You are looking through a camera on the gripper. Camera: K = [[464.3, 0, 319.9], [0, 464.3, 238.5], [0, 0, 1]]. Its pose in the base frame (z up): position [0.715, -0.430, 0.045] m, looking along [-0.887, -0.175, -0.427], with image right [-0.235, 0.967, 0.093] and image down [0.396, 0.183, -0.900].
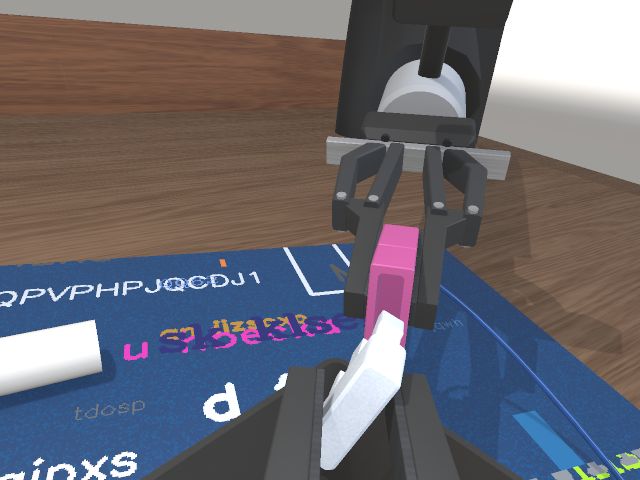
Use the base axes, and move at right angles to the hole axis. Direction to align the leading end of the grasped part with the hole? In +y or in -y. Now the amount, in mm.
3.5 mm +y

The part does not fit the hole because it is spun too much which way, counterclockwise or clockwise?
clockwise

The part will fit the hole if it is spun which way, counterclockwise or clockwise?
counterclockwise

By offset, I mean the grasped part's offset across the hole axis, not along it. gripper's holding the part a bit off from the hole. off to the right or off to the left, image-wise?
to the left

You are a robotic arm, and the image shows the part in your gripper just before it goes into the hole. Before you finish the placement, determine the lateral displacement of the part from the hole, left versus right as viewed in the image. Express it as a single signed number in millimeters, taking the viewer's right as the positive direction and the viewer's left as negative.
-3.5 mm

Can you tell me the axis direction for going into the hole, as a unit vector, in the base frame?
[-1.00, 0.00, -0.06]

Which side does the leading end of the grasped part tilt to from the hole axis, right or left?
Right

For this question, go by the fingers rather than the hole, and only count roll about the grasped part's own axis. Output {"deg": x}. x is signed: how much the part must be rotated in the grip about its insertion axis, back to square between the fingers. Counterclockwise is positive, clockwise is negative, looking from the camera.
{"deg": 25}

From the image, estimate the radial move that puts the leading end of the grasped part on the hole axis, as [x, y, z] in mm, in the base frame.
[0.0, 3.5, 0.1]

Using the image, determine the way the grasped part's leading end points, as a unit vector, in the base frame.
[-1.00, 0.04, -0.05]

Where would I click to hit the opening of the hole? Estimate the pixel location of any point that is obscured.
[386, 319]

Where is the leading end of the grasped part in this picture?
[368, 351]

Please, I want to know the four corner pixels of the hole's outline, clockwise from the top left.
[378, 272], [404, 276], [394, 363], [369, 359]

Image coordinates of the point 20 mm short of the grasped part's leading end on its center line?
[356, 391]

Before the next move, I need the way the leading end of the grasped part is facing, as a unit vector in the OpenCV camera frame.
[0.27, -0.34, 0.90]

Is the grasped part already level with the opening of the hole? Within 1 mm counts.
No

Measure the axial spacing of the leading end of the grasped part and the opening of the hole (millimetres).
21.0

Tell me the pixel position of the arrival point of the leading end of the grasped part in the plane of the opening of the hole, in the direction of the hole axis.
[376, 317]
